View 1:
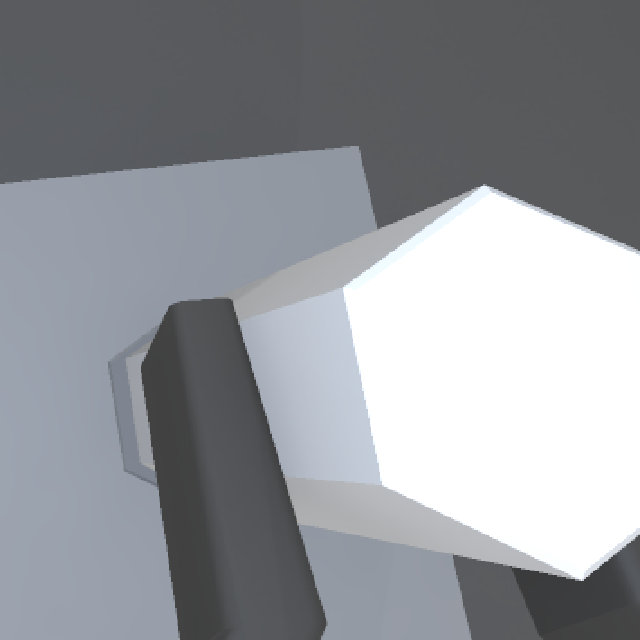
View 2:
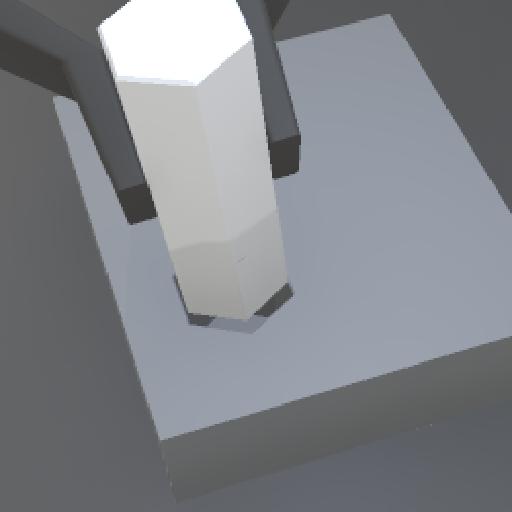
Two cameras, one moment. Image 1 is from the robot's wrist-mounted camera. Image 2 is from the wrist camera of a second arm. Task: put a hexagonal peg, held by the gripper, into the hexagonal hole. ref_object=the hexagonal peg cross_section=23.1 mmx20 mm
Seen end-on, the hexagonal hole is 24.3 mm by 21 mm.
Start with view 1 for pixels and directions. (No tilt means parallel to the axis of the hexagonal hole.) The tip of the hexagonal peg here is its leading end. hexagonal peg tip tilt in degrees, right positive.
-5
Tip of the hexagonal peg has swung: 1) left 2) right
1
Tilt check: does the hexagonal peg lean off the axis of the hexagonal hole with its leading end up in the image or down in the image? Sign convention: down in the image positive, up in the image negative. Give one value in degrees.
1
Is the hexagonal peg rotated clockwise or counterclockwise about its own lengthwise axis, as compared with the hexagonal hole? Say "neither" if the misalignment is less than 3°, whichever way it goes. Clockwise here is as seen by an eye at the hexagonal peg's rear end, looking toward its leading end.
neither
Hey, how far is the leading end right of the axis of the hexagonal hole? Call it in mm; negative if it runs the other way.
0.4
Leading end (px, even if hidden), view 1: (219, 404)
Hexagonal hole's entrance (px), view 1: (210, 407)
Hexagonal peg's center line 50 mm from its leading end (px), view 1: (464, 379)
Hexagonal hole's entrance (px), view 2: (232, 284)
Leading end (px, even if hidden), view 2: (230, 276)
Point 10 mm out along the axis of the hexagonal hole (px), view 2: (229, 251)
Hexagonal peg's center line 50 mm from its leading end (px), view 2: (182, 72)
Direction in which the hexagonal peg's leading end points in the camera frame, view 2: [0.11, 0.46, 0.88]
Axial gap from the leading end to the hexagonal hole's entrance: 3.2 mm
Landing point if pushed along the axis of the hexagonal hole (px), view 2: (231, 286)
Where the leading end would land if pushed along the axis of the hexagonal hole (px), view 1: (213, 404)
